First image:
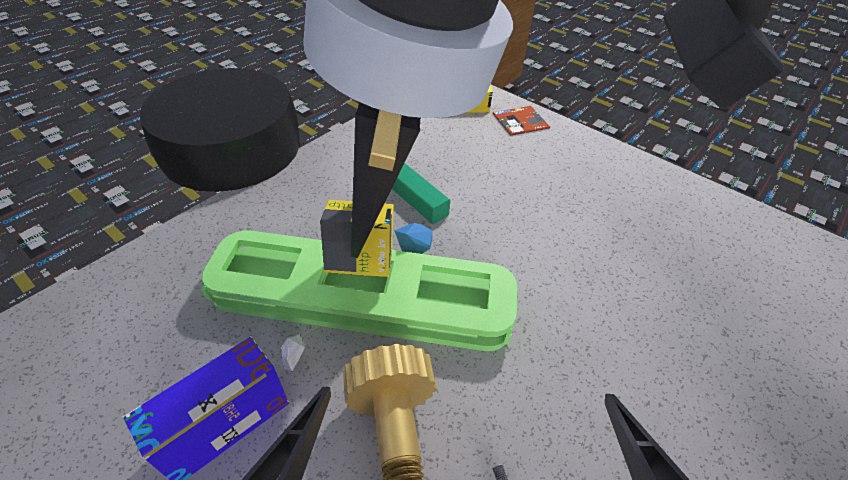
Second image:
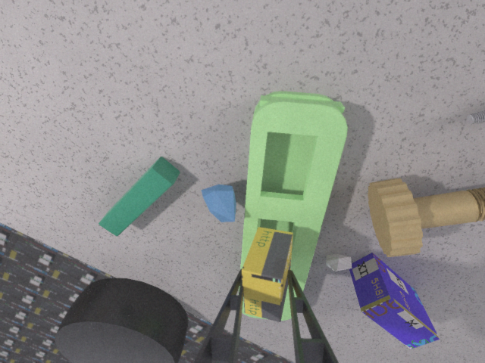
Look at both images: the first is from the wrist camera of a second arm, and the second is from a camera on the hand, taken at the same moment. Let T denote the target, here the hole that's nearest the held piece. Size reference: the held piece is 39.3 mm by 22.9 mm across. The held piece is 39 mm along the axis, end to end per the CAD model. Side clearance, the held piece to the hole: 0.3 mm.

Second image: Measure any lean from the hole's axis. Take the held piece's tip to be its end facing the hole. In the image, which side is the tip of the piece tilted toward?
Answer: Right

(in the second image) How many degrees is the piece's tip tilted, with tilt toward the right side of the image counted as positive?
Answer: 12°

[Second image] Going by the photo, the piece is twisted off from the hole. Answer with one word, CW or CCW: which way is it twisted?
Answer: CCW

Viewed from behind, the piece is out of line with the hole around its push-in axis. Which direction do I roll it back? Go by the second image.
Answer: Clockwise

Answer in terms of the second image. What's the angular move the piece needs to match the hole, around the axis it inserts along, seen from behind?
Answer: 6 degrees clockwise

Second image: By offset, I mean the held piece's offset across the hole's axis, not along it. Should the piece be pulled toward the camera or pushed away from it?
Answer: pushed
